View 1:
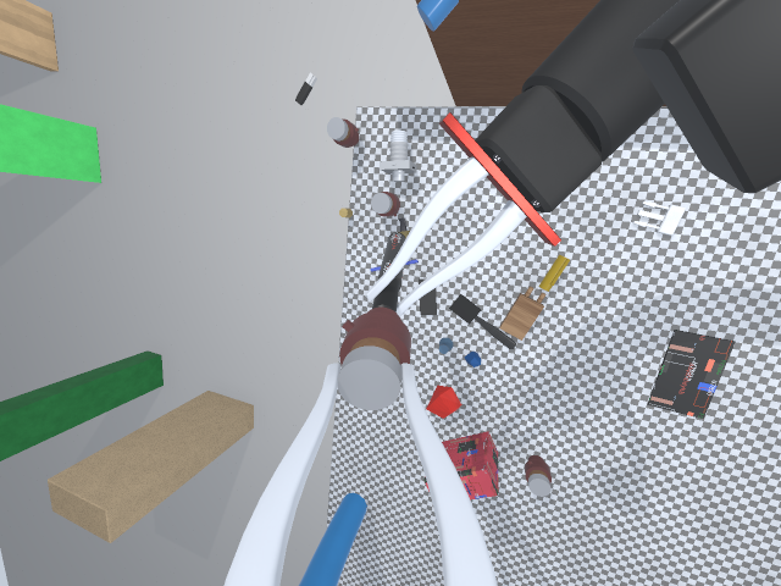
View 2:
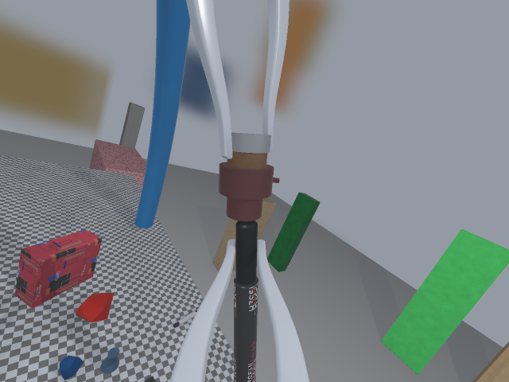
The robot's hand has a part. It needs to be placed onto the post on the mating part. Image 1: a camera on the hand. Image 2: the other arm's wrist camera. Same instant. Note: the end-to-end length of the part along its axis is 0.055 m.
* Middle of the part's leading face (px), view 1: (382, 325)
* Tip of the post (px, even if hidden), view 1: (382, 317)
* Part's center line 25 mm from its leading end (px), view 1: (376, 348)
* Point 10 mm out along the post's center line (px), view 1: (381, 325)
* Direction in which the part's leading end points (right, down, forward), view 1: [0.09, -0.41, 0.91]
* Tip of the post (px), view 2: (246, 221)
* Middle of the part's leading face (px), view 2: (243, 214)
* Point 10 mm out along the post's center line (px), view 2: (246, 208)
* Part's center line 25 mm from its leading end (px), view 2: (245, 179)
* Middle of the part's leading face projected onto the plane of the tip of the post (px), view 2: (243, 220)
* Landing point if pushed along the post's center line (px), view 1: (382, 321)
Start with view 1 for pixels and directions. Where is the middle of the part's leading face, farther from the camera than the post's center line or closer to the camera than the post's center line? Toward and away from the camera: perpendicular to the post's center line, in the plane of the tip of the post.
Farther
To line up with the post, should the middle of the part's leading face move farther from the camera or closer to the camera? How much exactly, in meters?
0.0030 m closer
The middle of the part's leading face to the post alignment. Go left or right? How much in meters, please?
0.0005 m left
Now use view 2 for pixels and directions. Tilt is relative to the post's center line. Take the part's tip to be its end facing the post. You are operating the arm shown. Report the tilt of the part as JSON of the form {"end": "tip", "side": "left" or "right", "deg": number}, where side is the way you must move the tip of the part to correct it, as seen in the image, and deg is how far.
{"end": "tip", "side": "right", "deg": 3}
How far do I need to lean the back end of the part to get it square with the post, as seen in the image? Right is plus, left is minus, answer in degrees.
-3°
